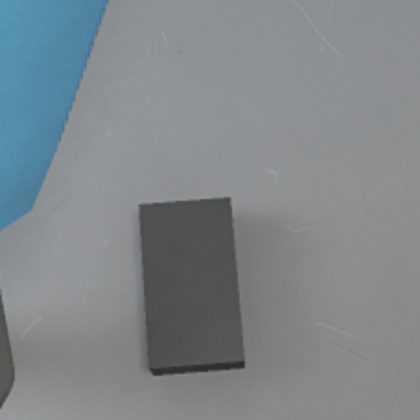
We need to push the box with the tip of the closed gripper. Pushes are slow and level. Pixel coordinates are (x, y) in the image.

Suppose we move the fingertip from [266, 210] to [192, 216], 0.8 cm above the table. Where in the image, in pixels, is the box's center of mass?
[191, 286]

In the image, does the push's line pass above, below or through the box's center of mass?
Above it

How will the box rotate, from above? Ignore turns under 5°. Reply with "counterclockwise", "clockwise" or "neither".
counterclockwise
